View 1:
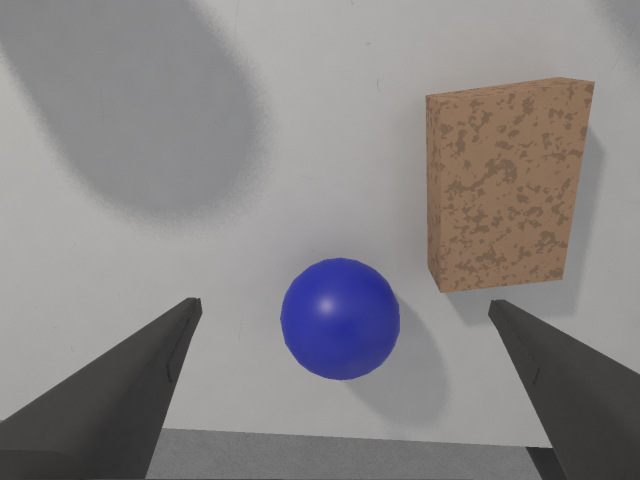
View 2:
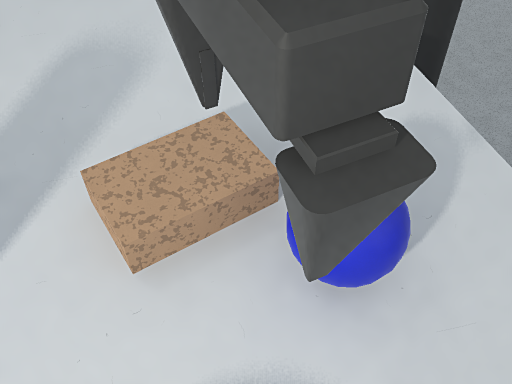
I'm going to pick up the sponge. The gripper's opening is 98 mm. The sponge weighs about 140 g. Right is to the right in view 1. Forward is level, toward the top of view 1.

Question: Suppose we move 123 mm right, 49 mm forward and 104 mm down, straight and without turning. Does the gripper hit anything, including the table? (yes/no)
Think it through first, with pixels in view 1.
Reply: Path of the gripper's tip: (345, 306) to (571, 109)
Height above the table: 97 mm to -6 mm
After 131 mm, a finger hits the sponge at (441, 138).
Answer: yes

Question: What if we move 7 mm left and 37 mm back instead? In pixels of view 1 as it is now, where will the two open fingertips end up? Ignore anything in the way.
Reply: (195, 386) and (451, 387)

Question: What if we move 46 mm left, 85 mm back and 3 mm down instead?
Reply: (125, 459) and (346, 460)

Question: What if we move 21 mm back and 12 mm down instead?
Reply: (217, 330) and (467, 331)

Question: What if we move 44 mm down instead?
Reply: (228, 245) and (450, 247)

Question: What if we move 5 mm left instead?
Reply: (186, 304) and (473, 306)

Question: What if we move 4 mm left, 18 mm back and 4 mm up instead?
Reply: (193, 353) and (471, 354)

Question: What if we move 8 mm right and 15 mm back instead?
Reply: (229, 340) and (503, 342)
